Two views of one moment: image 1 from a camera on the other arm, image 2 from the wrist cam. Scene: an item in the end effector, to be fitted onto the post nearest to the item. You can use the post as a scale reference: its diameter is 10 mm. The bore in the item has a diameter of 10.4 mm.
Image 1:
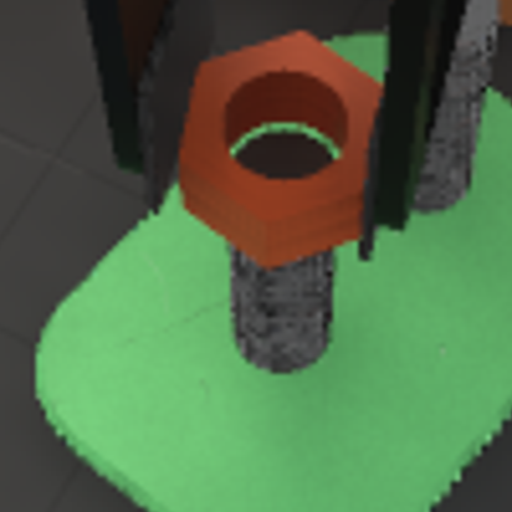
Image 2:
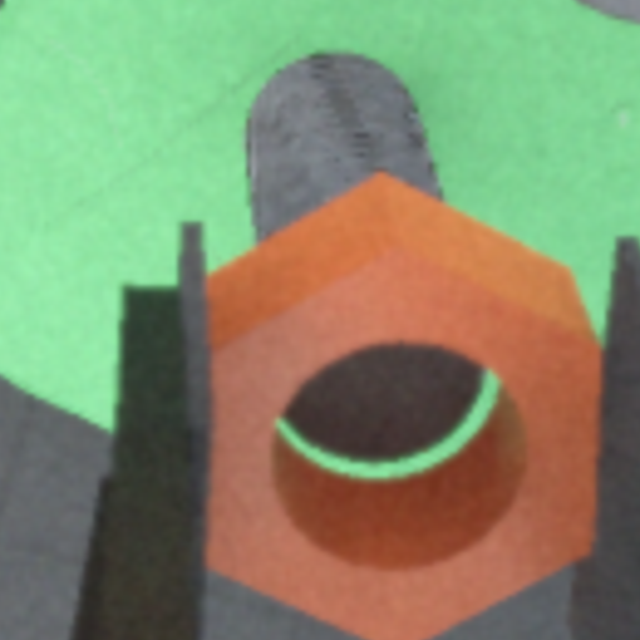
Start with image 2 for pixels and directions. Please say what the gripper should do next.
It's lined up and straight, so guide it straight on.
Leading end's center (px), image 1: (284, 175)
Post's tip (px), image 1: (283, 176)
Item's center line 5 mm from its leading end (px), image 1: (284, 146)
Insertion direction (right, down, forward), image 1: [0.03, 0.48, 0.88]
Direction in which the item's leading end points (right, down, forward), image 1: [0.03, 0.47, 0.88]
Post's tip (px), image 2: (378, 368)
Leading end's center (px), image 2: (381, 370)
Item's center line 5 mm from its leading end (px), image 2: (391, 420)
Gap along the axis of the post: 0 mm
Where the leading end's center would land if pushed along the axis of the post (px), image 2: (381, 368)
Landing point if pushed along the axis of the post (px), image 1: (284, 176)
